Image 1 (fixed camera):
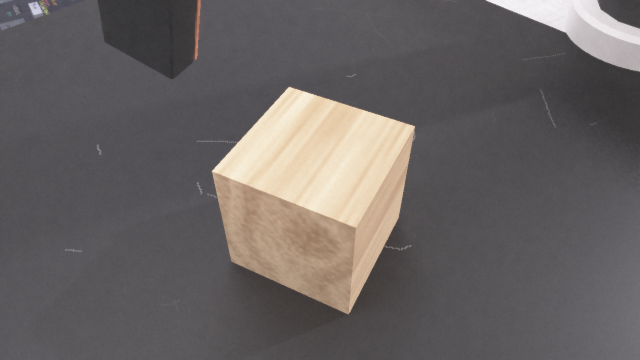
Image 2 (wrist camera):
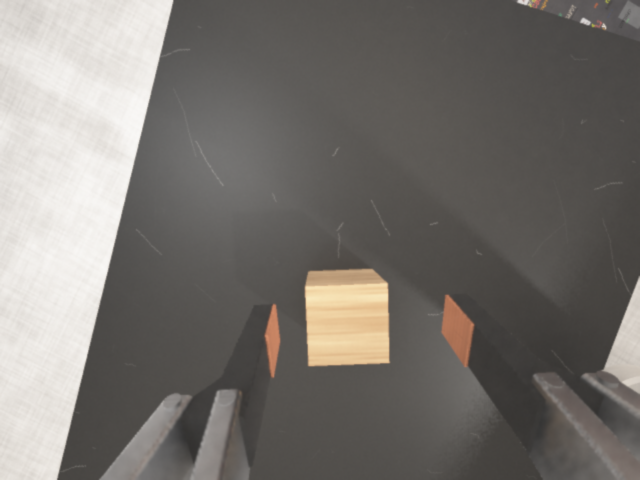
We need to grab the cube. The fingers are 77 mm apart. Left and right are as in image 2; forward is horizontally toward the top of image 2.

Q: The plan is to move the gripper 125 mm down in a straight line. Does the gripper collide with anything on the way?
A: Yes.
